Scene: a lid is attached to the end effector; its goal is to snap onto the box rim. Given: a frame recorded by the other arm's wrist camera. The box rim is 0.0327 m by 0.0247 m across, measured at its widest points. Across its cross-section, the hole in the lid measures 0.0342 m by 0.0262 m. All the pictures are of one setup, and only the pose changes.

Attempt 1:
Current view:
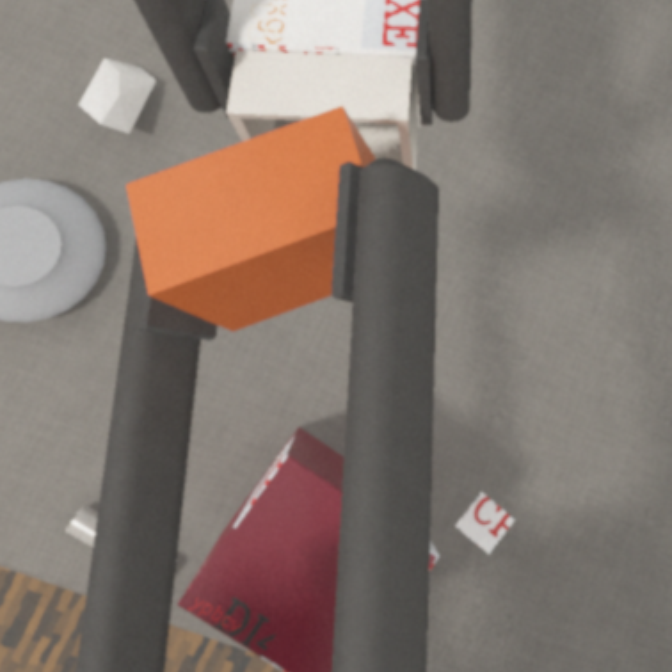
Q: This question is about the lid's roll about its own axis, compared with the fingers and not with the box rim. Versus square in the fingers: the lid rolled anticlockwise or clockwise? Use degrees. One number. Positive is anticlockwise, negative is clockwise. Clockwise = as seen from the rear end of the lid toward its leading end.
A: -29

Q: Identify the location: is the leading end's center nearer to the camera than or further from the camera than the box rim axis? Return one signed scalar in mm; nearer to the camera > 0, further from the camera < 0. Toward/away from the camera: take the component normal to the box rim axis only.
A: 8.6

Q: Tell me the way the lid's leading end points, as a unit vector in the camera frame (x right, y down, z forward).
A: [-0.33, -0.89, 0.30]

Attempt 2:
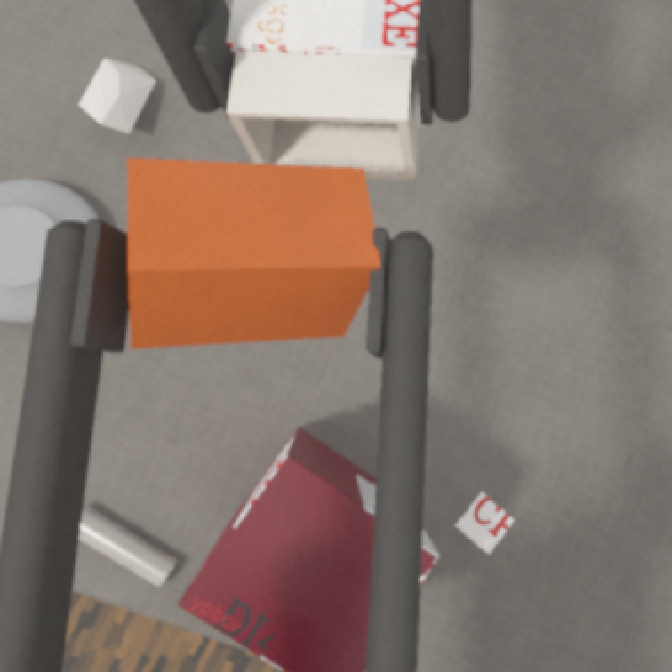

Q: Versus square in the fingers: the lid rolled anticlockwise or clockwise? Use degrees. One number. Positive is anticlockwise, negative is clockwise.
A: -20

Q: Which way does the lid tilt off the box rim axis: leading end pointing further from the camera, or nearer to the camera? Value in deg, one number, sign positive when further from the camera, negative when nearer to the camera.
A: 10

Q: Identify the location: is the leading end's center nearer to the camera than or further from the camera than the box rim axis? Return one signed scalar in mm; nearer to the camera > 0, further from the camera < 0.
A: 4.8

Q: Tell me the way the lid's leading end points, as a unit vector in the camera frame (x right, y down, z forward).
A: [-0.22, -0.88, 0.43]

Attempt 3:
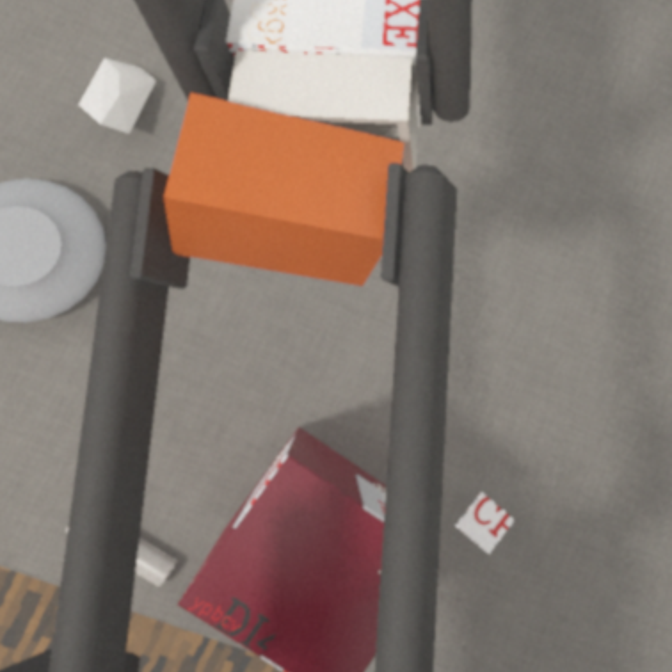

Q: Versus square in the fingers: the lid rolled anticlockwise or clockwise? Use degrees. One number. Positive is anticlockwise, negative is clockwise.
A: -30

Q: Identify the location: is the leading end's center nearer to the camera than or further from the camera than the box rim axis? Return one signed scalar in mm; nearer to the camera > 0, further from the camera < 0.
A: 1.2

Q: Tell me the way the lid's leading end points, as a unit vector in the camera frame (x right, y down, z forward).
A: [0.07, -0.93, 0.35]
